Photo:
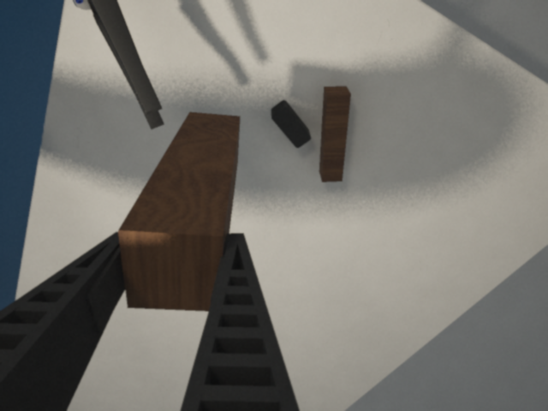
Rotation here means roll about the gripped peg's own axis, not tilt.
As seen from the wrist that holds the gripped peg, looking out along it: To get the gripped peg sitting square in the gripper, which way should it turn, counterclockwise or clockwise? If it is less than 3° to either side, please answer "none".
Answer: counterclockwise
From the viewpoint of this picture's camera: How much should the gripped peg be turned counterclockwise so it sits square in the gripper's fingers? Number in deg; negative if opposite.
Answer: 6
